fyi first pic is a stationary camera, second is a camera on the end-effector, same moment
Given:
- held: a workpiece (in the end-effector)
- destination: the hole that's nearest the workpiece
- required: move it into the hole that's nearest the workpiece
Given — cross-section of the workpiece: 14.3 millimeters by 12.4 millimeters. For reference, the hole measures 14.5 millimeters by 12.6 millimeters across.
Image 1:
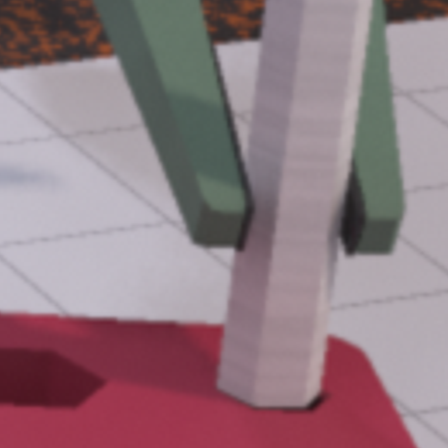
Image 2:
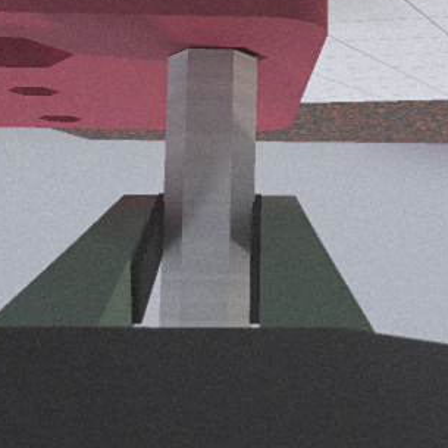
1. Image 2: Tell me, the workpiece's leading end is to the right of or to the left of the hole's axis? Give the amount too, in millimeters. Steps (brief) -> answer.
Tip at (212, 58), hole at (218, 56)
Gap along the axis ≈ 0.2 mm
Pushed straight in, it lands at (212, 56)
Its miss has a component of 5.0 px to the left
Scale that way ≈ 6.22 px/mm
Offset = 5.0 / 6.22 = 0.8 mm
Answer: Left, 0.8 mm

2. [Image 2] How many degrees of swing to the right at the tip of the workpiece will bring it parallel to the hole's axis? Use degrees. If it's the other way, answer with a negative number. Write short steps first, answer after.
Tip at (212, 58)
30 mm back along its center line: (207, 246)
If it were straight, that would be at (209, 246)
The difference has a component of 2.2 px to the left
At about 6.43 px/mm, that's 2.2 / 6.43 = 0.3 mm
Its tail end leans asin(0.3 / 30) = 1° that way, so its tip points to the right
Answer: -1

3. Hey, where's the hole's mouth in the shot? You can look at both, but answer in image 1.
(274, 391)

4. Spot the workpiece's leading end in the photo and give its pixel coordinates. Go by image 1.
(268, 389)

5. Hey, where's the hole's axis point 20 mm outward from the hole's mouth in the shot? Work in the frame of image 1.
(293, 254)

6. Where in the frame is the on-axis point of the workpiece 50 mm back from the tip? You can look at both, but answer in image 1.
(314, 40)

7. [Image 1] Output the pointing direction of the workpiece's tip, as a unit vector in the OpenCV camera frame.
[-0.07, 0.93, 0.36]

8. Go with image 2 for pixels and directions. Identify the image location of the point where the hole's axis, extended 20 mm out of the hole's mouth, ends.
(216, 180)

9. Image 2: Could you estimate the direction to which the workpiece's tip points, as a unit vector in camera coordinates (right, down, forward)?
[0.01, -0.99, 0.17]

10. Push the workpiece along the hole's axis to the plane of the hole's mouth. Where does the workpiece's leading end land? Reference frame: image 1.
(267, 390)
